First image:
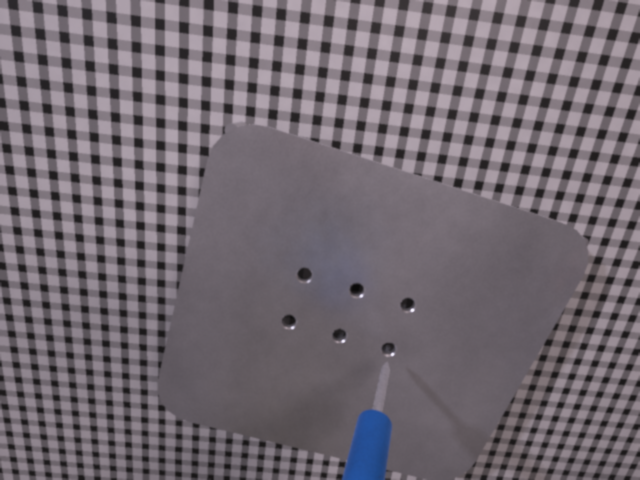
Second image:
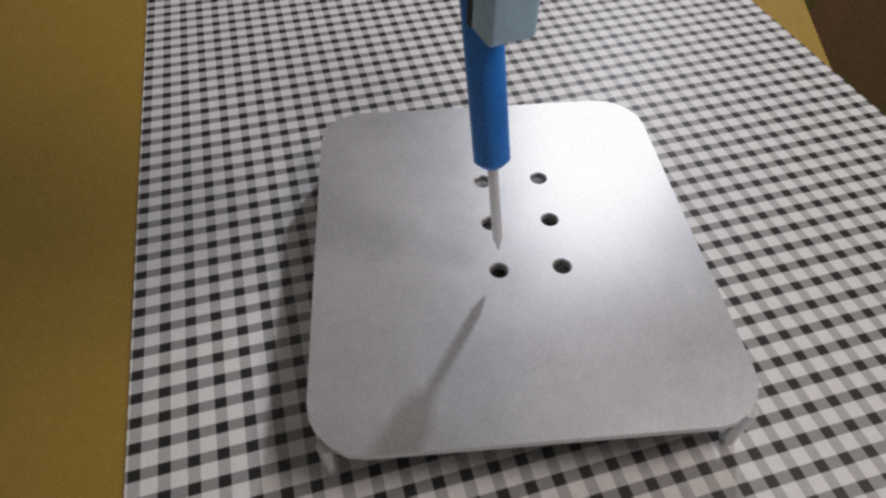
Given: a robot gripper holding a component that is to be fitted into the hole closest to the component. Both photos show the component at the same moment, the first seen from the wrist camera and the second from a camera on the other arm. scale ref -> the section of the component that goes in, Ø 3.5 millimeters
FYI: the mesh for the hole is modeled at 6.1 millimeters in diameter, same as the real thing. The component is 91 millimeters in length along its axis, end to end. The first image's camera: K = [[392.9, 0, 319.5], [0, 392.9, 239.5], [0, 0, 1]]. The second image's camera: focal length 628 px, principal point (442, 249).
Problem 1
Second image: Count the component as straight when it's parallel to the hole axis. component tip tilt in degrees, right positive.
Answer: 8
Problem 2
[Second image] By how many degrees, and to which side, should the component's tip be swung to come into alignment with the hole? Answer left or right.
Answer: 8 degrees, left
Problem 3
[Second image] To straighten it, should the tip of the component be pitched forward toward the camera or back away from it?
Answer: The tip should be pitched back away from the camera.
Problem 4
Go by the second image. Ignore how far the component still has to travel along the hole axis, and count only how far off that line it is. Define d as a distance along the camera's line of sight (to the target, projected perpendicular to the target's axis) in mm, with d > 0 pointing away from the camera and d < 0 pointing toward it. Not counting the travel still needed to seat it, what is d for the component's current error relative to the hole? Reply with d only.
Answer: 1.9
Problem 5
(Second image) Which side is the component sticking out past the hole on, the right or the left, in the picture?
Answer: left
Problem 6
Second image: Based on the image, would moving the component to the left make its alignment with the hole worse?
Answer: Yes
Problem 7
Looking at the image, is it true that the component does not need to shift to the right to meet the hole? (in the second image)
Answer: No
